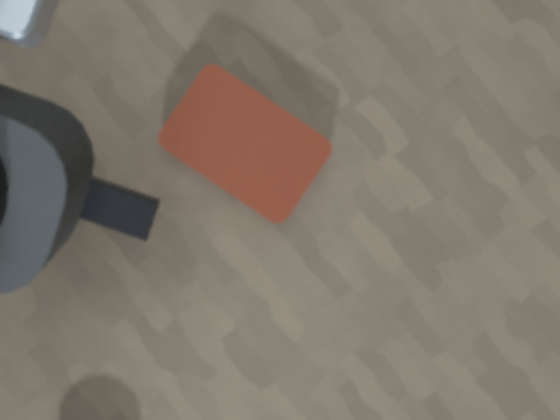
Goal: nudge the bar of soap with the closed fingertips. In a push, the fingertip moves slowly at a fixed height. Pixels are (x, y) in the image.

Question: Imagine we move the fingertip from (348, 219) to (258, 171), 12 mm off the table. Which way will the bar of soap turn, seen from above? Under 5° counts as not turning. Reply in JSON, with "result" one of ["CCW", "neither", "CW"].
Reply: {"result": "CW"}
